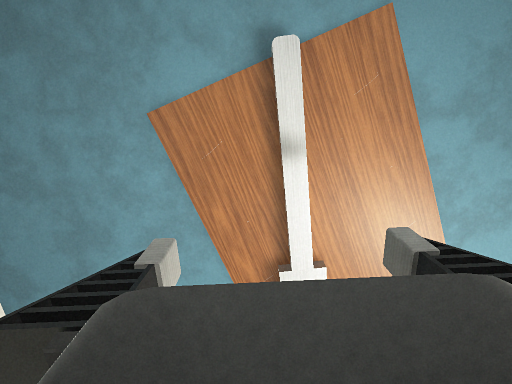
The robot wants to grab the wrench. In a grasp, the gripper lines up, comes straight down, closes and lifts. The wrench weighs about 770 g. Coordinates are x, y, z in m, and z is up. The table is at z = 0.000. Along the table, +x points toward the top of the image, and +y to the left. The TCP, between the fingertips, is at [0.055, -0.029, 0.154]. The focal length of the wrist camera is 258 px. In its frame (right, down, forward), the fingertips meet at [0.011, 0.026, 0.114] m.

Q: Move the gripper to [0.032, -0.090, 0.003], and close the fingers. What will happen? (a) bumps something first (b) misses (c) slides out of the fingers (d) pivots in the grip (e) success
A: e
